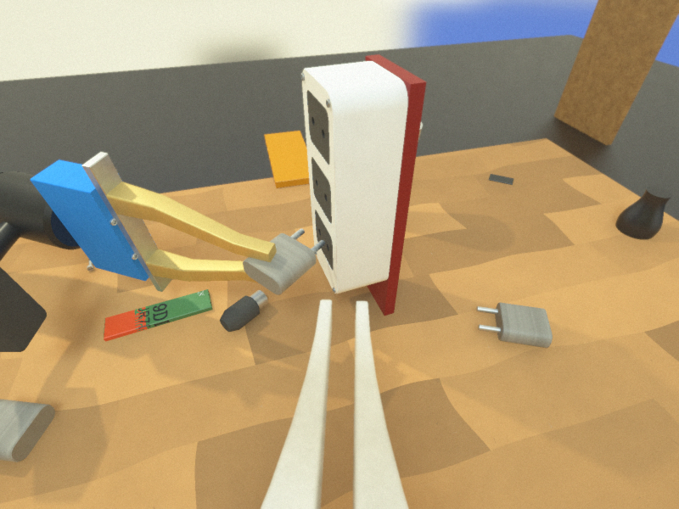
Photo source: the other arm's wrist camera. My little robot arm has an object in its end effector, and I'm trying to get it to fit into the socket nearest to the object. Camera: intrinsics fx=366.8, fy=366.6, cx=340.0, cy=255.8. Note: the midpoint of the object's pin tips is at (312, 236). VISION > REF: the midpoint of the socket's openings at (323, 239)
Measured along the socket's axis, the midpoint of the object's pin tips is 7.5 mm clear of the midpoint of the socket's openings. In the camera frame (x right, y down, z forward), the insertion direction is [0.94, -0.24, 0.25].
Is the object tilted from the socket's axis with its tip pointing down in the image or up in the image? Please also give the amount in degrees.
up, 21°
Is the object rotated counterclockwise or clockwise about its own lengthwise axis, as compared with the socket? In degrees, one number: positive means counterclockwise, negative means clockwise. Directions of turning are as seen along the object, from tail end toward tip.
-5
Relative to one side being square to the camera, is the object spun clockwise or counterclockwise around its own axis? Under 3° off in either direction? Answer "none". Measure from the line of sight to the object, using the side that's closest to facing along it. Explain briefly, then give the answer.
Across its tip, its midline runs from (300, 229) to (325, 243)
Square to the camera, that would run from (302, 223) to (323, 248)
So it's rolled about 35° counterclockwise
=> counterclockwise
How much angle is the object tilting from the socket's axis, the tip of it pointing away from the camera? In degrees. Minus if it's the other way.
27
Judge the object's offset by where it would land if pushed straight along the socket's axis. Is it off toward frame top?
Yes
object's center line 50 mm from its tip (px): (263, 276)
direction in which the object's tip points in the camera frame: [0.59, -0.55, 0.60]
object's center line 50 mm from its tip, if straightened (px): (243, 252)
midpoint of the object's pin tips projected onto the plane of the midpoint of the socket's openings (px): (322, 233)
